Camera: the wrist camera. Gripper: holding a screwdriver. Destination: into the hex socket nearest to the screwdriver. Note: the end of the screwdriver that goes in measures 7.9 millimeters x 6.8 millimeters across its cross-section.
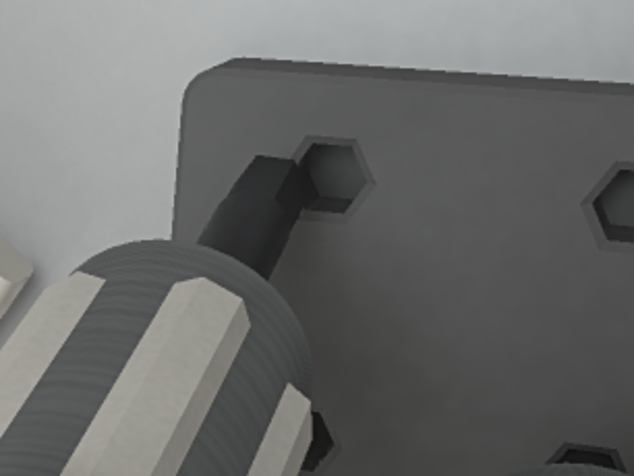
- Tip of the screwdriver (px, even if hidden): x=273, y=186
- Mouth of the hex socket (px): x=326, y=180
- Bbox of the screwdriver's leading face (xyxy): [243, 158, 304, 213]
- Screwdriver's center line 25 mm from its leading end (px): x=212, y=296
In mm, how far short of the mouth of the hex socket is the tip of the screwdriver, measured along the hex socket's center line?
Hard to tell when looking along the axis: probably 0 to 16 mm. A look from the side would settle it.
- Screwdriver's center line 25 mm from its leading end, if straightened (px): x=215, y=232
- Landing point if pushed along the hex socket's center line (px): x=284, y=177
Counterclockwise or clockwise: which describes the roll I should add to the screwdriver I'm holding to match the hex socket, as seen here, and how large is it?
Counterclockwise, 3°.
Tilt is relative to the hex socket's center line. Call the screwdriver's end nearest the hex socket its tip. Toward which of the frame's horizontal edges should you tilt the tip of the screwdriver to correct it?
Toward the bottom edge
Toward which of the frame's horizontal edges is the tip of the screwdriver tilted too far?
Toward the top edge
